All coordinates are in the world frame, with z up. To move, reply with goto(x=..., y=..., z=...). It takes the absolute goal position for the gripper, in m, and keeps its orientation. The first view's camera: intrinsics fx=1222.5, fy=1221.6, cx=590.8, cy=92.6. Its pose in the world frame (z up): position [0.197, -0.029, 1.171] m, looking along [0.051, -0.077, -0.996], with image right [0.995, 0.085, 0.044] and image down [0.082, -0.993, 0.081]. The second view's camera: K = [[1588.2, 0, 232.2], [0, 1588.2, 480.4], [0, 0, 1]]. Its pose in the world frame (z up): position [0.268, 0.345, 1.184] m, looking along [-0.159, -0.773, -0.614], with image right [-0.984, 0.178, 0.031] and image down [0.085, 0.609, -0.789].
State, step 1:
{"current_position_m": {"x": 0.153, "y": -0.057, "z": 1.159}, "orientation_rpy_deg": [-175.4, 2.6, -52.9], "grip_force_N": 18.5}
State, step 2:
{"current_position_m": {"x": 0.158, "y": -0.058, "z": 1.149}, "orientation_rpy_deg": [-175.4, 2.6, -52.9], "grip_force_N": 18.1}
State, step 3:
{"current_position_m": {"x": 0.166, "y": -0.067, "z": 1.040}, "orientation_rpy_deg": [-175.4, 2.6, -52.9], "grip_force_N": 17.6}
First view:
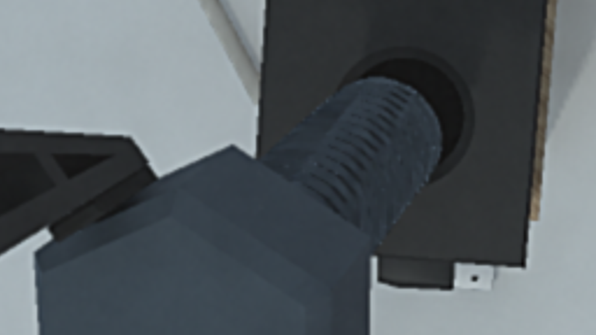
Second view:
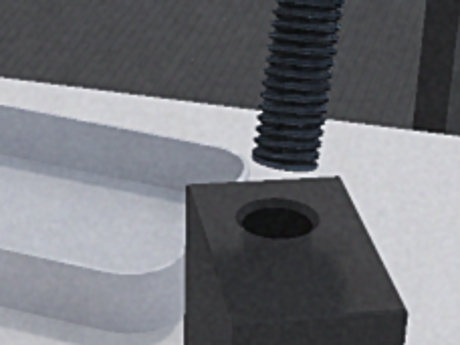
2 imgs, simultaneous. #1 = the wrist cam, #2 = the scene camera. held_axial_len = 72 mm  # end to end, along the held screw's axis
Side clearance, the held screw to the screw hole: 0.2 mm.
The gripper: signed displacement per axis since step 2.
{"x": 0.008, "y": -0.009, "z": -0.109}

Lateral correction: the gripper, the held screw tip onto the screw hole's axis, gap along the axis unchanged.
goto(x=0.167, y=-0.066, z=1.040)
